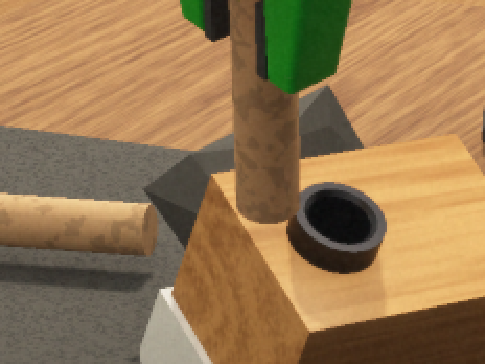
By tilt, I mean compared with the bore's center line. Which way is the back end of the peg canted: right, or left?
It's canted left.
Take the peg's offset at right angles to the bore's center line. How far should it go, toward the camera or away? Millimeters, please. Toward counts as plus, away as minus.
-5.6 mm
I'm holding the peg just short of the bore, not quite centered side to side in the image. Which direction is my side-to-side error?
Leftward.
